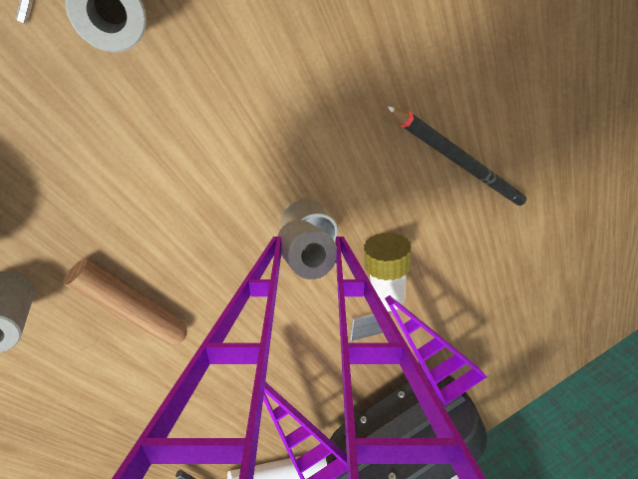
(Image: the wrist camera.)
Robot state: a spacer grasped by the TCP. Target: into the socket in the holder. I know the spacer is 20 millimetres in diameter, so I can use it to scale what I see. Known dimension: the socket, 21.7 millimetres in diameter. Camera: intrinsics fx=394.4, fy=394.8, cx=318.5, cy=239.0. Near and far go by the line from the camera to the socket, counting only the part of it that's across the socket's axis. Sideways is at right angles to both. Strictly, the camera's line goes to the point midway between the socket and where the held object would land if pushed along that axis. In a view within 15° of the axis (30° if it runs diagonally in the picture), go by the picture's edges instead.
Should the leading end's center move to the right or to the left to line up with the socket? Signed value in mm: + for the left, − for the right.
-7.6

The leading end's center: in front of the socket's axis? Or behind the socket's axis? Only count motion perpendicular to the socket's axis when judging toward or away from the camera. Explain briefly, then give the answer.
Leading end at (298, 241), socket at (314, 236)
Gap along the axis ≈ 7.6 mm
Pushed straight in, it lands at (293, 232)
Its miss has a component of 14.6 px toward the viewer
Scale that way ≈ 1.66 px/mm
Offset = 14.6 / 1.66 = 8.8 mm
=> in front

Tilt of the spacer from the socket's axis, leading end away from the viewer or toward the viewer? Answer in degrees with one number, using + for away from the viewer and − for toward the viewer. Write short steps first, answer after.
Leading end at (298, 241)
20 mm back along its center line: (309, 251)
If it were straight, that would be at (313, 266)
The difference has a component of 12.9 px toward the viewer
At about 1.83 px/mm, that's 12.9 / 1.83 = 7.0 mm
Its rear end leans asin(7.0 / 20) = 20° that way, so its leading end points away from the viewer
=> 20

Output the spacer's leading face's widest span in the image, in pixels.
44 px

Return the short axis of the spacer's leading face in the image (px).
42 px

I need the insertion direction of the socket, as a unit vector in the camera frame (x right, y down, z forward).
[-0.36, -0.52, 0.78]

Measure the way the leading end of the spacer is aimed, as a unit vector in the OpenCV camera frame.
[-0.27, -0.20, 0.94]

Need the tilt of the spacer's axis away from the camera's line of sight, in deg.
18°

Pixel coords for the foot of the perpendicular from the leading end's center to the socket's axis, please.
(320, 244)
